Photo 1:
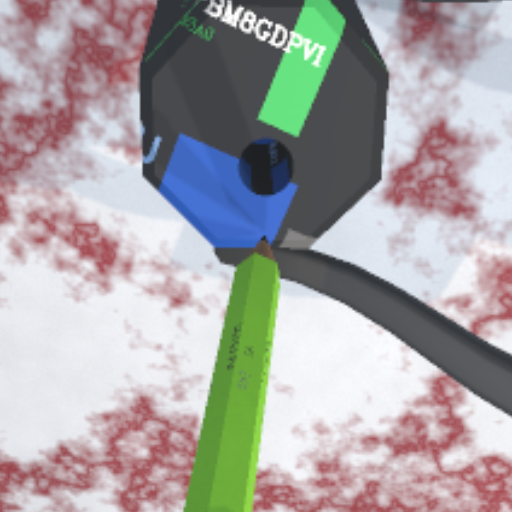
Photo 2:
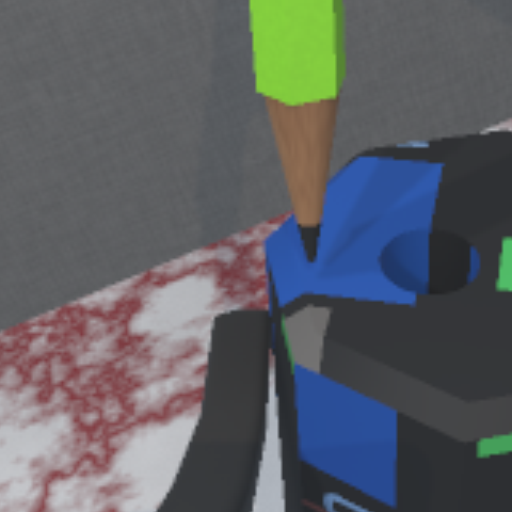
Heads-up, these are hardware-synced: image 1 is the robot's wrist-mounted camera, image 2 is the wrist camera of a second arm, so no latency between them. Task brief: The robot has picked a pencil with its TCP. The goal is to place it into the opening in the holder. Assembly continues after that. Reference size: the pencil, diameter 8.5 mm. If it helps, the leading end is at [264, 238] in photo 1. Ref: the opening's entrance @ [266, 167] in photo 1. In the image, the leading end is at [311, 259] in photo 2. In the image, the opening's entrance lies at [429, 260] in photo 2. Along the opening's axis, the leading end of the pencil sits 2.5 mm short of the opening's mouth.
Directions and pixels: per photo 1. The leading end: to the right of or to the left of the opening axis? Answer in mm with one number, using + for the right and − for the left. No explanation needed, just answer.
-1.2

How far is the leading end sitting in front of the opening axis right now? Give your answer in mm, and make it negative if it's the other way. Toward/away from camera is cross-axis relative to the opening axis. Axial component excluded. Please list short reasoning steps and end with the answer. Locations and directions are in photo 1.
Photo 1: leading end at [264, 238], opening at [266, 167]
Photo 2: leading end at [311, 259], opening at [429, 260]
Let g be the gap along the axis, d the offset away from photo 1's camera, and s the offset to the right in photo 1
s ≈ -1.2 mm
In photo 1 it looks 12.5 mm out along the axis: 0.27 g + 0.96 d + 0.01 s = 12.5
In photo 2 it looks -0.4 mm out along the axis: 0.75 g - 0.25 d - 0.61 s = -0.4
Solving: g = 2.6 mm, d = 12.3 mm
So: -12.3

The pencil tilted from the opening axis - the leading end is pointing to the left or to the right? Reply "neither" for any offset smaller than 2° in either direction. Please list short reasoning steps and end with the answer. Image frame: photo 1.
Leading end at [264, 238]
50 mm back along its center line: [246, 345]
If it were straight, that would be at [271, 347]
The difference has a component of 25.1 px to the left
At about 6.38 px/mm, that's 25.1 / 6.38 = 3.9 mm
Its back end leans asin(3.9 / 50) = 4° that way, so its leading end points to the right
So: Right

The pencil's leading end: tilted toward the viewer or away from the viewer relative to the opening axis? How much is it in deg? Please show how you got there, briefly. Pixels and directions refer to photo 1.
If it were straight, the pencil would be seen about 19° from end-on
It's seen about 19° from end-on
Its back end leans 19 - 19 = 0°
So: 0°
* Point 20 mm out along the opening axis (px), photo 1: [268, 201]
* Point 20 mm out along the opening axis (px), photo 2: [435, 98]
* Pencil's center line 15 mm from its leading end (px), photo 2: [304, 131]
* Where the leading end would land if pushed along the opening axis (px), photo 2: [312, 278]
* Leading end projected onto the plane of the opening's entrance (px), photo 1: [264, 233]

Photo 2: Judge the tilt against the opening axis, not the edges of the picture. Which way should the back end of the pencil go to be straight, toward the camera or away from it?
Toward the camera, by 5°.

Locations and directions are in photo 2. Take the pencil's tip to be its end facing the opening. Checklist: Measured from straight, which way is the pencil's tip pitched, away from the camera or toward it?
The tip is pitched 5° toward the camera.
